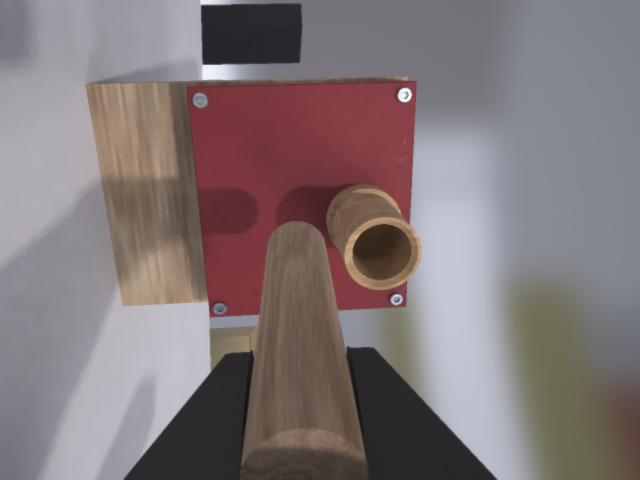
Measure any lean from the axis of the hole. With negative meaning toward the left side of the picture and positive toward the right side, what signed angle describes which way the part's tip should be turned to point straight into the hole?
-2°

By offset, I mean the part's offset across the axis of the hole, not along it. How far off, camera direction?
14.0 mm too close to the camera.

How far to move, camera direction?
14.0 mm away from the camera.

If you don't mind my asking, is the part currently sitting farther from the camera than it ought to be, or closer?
closer

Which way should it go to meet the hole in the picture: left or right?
Right
